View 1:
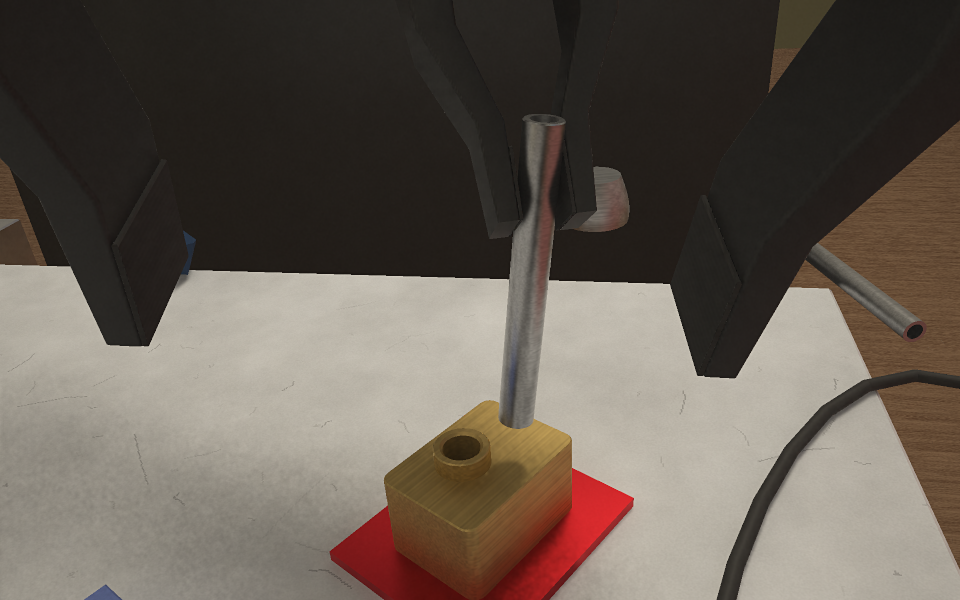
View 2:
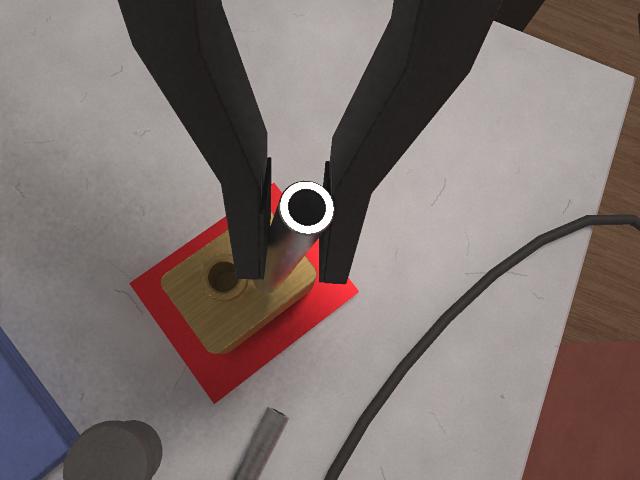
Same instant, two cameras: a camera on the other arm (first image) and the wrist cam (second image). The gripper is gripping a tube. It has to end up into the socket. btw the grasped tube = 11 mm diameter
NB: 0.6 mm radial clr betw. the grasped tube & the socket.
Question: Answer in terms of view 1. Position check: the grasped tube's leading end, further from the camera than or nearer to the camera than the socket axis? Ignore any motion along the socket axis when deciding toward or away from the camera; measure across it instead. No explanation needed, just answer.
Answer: Further
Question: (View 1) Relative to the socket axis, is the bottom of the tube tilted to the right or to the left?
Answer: Left
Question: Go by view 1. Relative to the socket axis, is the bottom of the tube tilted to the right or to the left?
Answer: Left
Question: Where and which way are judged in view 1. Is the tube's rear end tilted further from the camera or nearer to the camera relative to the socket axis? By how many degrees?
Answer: Further, 1.0°
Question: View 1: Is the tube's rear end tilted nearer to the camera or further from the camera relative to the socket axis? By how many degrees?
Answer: Further, 1.0°
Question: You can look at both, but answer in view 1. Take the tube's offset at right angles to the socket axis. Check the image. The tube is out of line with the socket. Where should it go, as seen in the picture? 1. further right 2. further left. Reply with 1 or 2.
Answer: 2
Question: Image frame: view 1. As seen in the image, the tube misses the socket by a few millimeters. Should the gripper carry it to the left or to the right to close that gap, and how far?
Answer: To the left, 18 mm
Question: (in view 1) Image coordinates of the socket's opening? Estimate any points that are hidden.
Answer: (461, 445)
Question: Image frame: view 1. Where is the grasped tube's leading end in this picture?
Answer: (515, 417)
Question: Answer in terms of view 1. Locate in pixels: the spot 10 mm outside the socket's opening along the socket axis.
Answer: (458, 420)
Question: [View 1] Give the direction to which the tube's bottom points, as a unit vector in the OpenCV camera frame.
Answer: [-0.05, 0.88, 0.47]
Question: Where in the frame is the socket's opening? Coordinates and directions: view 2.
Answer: (223, 276)
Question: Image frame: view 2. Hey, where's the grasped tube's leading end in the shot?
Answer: (267, 278)
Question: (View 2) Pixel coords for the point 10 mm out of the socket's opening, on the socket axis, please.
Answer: (220, 271)
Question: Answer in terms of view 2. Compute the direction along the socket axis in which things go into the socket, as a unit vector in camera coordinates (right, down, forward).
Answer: [-0.06, 0.22, 0.97]
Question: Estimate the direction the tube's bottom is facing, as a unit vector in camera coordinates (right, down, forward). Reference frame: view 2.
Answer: [-0.18, 0.21, 0.96]
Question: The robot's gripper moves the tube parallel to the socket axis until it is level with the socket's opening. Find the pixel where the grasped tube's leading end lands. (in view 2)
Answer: (268, 281)
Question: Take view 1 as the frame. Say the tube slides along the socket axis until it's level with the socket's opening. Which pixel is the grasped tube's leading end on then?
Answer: (516, 439)
